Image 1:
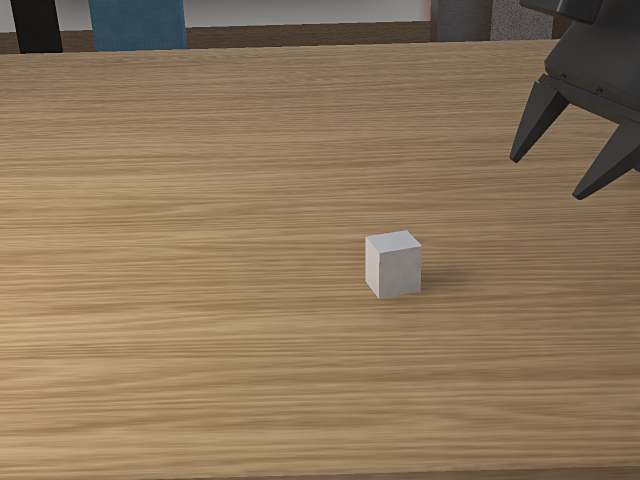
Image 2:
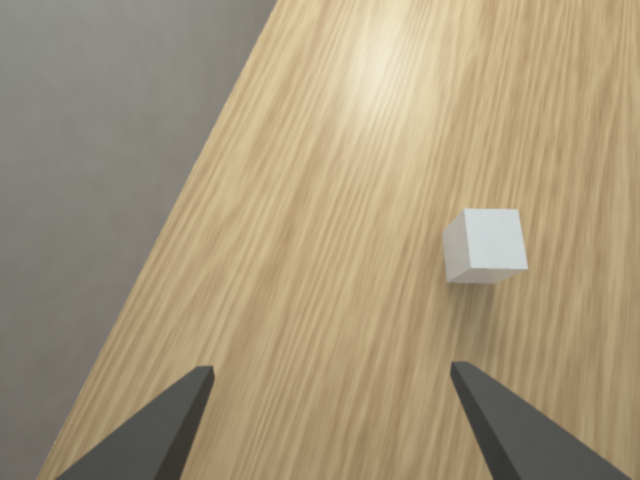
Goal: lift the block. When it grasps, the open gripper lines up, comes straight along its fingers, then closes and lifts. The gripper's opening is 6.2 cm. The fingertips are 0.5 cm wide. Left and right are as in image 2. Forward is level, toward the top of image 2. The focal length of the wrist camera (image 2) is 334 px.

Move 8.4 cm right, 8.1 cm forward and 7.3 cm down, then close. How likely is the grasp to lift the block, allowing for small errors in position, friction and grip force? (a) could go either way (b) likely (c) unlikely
a
